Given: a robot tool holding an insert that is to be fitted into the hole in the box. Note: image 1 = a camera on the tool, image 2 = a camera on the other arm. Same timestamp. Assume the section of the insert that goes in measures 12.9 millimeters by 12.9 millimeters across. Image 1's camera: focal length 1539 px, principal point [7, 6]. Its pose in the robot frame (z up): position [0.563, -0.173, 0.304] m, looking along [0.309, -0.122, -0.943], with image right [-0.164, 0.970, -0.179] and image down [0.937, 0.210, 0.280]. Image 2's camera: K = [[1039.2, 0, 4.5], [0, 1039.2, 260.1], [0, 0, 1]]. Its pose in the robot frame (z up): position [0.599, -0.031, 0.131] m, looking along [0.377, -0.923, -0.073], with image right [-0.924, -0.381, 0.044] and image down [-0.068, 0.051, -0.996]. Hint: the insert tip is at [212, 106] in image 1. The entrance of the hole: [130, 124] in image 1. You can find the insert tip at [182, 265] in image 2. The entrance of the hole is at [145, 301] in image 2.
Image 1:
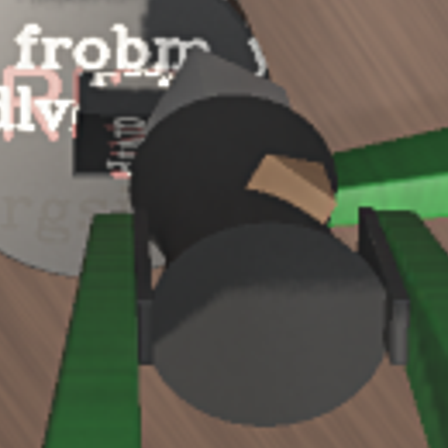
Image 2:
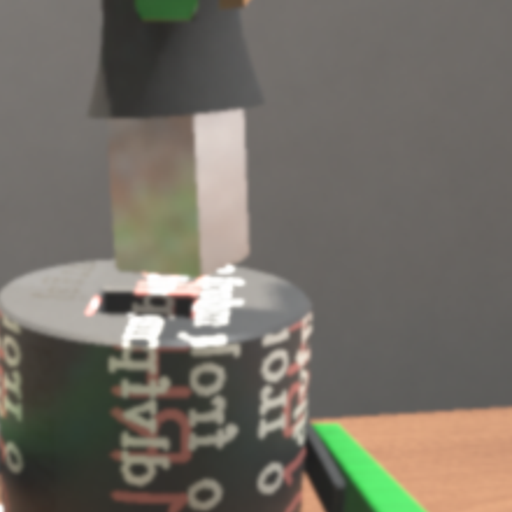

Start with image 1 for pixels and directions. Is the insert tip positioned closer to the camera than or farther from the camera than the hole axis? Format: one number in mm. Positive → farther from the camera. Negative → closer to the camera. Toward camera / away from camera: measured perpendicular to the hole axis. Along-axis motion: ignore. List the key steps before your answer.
Image 1: tip at [212, 106], hole at [130, 124]
Image 2: tip at [182, 265], hole at [145, 301]
Let g be the gap along the axis, d the offset away from image 1's camera, and s the offset to the right in image 1
s ≈ 10.8 mm
In image 1 it looks -0.6 mm out along the axis: 0.39 g + 0.92 d - 0.06 s = -0.6
In image 2 it looks 5.0 mm out along the axis: 0.96 g - 0.04 d - 0.27 s = 5.0
Solving: g = 8.1 mm, d = -3.4 mm
=> -3.4
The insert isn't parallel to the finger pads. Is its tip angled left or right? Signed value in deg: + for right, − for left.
-2
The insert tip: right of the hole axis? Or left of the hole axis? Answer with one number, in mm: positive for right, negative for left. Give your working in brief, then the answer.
Tip at [212, 106], hole at [130, 124]
Gap along the axis ≈ 8.0 mm
Pushed straight in, it lands at [205, 83]
Its miss has a component of 82.7 px right
Scale that way ≈ 7.68 px/mm
Offset = 82.7 / 7.68 = 10.8 mm
=> 10.8
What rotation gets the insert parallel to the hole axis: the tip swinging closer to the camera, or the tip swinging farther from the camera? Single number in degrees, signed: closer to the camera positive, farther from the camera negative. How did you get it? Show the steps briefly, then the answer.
If it were straight, the insert would be seen about 23° from end-on
It's seen about 26° from end-on
Its back end leans 26 - 23 = 3° farther from the camera, so its tip points closer to the camera
=> -3
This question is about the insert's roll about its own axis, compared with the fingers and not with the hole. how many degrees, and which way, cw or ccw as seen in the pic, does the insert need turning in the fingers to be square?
29° ccw
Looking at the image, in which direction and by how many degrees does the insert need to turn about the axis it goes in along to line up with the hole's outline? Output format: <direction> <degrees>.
counterclockwise 26
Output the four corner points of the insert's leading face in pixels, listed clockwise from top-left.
[193, 45], [280, 86], [231, 164], [146, 125]
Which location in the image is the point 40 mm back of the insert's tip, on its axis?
[255, 278]
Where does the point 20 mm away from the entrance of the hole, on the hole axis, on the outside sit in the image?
[142, 189]
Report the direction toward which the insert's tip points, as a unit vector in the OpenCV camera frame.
[0.02, -0.37, 0.93]
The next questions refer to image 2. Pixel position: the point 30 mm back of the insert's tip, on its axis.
[171, 37]
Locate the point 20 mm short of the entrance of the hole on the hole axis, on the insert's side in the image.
[146, 165]
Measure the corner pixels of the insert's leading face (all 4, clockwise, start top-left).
[119, 271], [166, 252], [245, 258], [200, 279]
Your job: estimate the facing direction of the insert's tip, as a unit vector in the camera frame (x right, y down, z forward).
[0.08, 0.97, 0.21]
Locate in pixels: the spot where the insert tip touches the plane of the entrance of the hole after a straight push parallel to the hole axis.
[181, 322]
